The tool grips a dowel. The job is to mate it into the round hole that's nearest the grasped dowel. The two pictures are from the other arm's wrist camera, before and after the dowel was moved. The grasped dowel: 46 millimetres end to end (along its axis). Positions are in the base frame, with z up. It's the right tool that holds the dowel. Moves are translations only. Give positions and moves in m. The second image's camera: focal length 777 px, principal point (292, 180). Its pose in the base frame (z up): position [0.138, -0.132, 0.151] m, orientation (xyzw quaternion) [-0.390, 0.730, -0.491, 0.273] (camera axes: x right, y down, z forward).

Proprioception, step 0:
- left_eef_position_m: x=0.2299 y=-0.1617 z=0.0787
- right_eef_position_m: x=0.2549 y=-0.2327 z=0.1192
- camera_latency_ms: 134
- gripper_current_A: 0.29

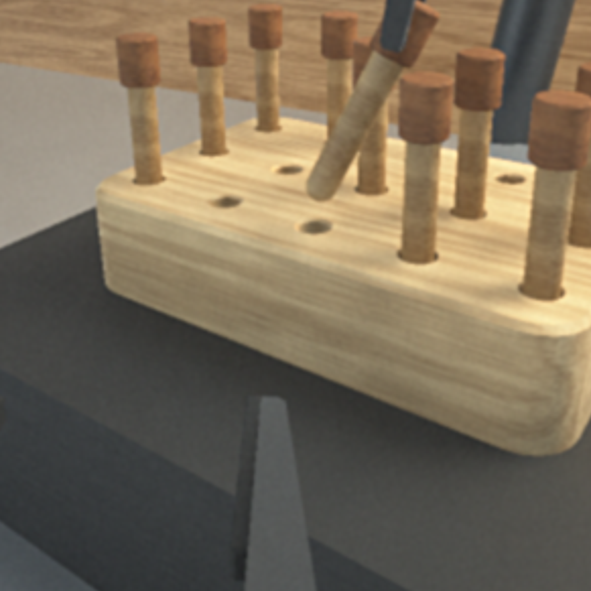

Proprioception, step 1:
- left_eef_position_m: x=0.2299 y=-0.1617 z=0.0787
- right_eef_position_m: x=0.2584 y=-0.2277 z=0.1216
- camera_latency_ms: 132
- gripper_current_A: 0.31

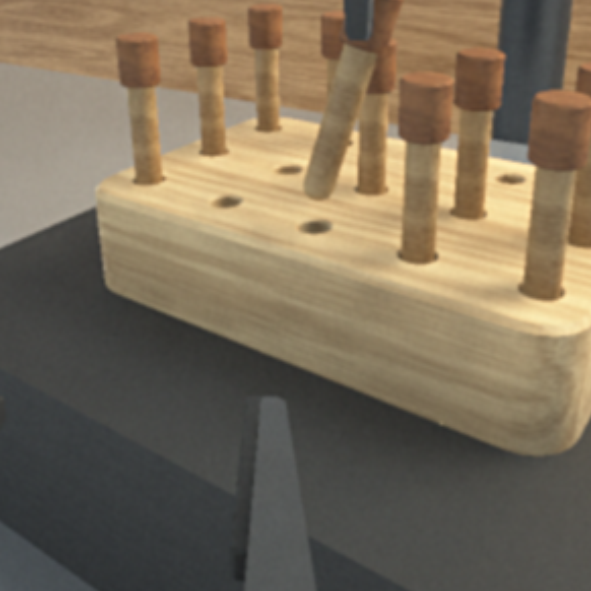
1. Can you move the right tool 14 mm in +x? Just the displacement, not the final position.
x=0.0140 y=0.0000 z=0.0000
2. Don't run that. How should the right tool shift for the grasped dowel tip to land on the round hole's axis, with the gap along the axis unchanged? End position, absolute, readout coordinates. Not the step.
x=0.2608 y=-0.2292 z=0.1216
